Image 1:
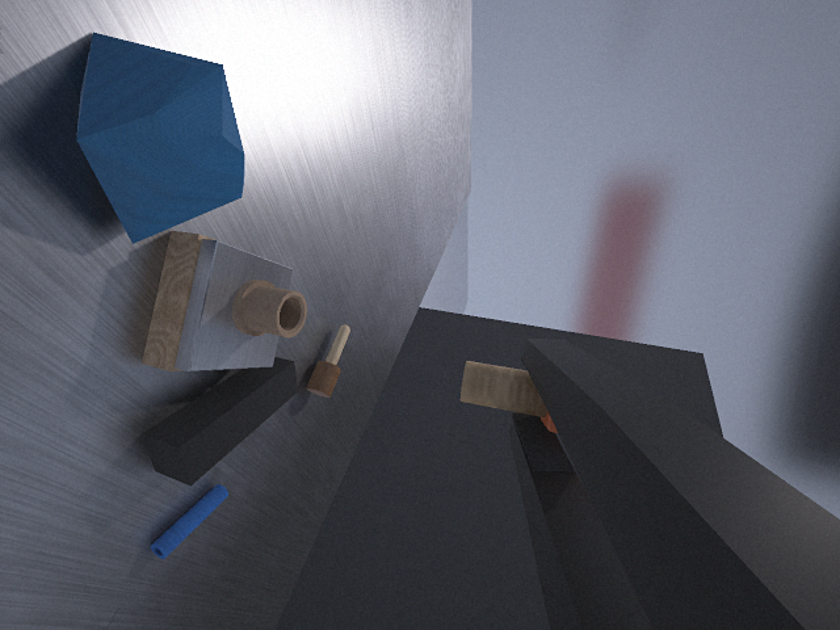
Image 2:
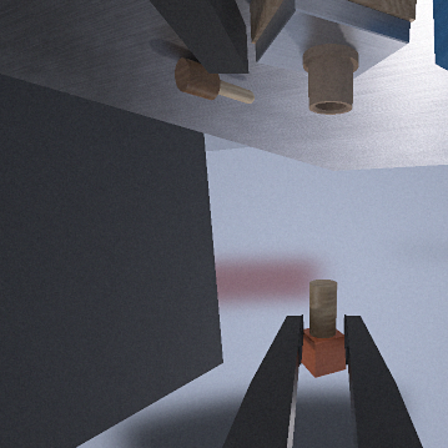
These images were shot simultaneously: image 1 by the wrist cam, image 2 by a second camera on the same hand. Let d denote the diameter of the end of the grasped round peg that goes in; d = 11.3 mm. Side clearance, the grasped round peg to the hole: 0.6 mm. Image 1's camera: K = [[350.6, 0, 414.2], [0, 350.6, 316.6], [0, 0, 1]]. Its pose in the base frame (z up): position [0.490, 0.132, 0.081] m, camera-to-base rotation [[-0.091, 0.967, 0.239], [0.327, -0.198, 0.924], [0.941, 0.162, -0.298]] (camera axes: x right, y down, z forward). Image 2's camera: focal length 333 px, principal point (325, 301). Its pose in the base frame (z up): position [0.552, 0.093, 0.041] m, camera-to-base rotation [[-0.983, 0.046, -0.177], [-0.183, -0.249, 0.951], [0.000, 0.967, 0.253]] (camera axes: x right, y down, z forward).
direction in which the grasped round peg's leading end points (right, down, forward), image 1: [-0.97, -0.14, 0.22]
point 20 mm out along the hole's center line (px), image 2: (330, 162)
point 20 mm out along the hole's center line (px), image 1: (340, 323)
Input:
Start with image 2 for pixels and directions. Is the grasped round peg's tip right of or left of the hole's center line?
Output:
left
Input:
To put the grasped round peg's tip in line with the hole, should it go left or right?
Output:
right
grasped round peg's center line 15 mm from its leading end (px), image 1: (519, 390)
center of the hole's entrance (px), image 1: (292, 314)
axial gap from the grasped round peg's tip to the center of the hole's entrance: 67.3 mm
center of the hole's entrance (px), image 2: (330, 108)
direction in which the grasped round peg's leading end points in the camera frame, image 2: [0.01, -0.94, -0.33]
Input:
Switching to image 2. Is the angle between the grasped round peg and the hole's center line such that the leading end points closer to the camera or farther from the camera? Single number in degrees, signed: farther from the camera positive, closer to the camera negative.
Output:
-5
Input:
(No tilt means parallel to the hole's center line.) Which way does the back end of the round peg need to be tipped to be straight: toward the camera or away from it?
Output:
The back end needs to be tipped toward the camera.
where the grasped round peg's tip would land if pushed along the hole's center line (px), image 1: (267, 337)
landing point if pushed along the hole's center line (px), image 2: (323, 96)
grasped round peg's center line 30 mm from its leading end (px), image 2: (322, 349)
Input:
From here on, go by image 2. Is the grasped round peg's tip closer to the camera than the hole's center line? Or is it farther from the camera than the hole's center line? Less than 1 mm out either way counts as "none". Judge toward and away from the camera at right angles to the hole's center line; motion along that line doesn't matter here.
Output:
closer
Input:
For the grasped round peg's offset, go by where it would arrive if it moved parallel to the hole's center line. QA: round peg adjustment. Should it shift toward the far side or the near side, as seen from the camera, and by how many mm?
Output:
Far side, 14.0 mm
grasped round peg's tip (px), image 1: (463, 380)
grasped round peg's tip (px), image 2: (323, 283)
